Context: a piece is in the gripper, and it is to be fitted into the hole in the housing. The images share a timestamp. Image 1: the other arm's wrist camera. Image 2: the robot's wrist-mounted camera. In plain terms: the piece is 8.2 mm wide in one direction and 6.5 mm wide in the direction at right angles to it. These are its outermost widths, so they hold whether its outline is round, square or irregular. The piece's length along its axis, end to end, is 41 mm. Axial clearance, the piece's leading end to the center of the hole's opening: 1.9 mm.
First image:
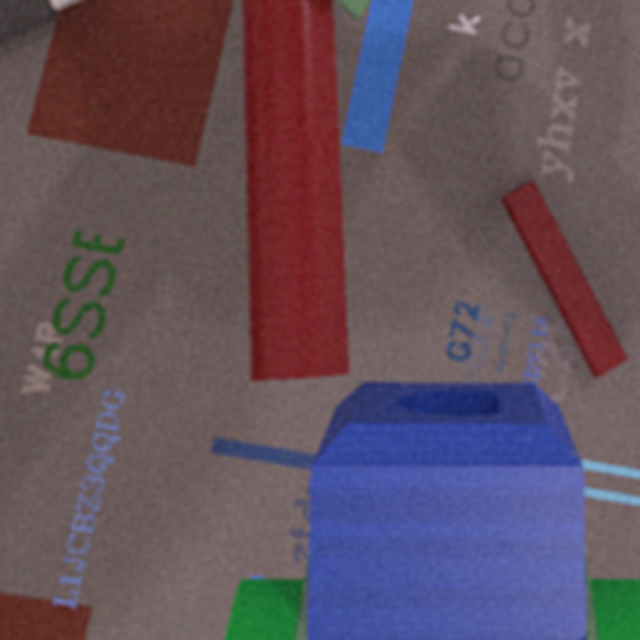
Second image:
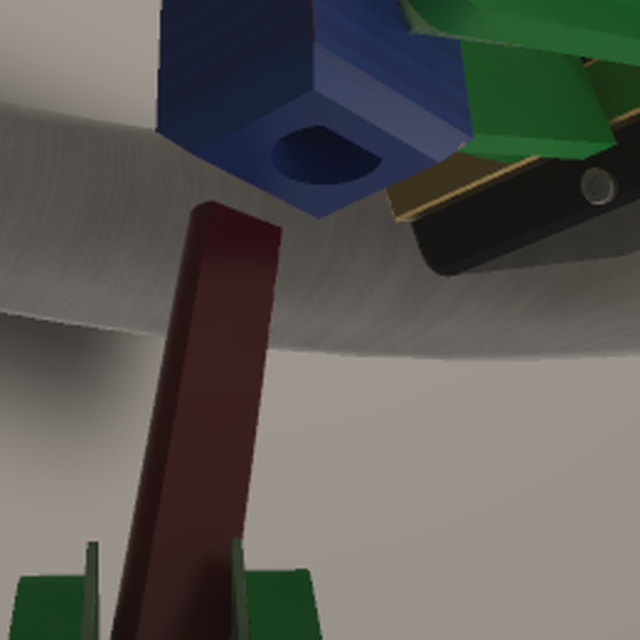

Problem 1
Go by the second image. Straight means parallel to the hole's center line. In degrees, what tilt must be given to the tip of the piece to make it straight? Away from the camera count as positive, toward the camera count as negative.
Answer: -3°
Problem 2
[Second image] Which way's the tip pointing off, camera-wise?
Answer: Away from the camera.
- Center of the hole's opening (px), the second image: [326, 155]
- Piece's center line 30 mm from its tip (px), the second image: [176, 599]
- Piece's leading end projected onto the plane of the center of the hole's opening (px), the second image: [235, 205]
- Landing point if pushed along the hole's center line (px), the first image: [306, 403]
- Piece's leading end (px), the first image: [307, 376]
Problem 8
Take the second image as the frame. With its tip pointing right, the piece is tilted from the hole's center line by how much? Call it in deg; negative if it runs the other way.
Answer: +8
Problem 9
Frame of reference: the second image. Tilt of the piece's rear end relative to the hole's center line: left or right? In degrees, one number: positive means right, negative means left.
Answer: -8
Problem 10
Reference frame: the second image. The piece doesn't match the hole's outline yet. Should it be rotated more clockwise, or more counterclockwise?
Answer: It should be rotated more clockwise.
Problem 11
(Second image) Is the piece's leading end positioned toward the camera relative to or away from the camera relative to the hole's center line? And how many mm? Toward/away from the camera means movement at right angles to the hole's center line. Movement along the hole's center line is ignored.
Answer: Away, 8 mm
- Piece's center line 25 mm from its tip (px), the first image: [295, 40]
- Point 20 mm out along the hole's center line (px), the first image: [461, 126]
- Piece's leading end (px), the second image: [235, 225]
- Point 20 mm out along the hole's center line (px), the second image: [340, 397]
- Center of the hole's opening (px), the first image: [460, 402]
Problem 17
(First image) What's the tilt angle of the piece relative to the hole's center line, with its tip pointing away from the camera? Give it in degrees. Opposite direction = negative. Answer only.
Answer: -8
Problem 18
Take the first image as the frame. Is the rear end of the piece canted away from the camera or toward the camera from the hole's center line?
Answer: Away
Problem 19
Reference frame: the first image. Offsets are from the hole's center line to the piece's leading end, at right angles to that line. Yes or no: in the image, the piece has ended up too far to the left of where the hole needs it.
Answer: Yes
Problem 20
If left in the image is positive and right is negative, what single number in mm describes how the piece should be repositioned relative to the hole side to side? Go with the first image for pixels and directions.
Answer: -11 mm
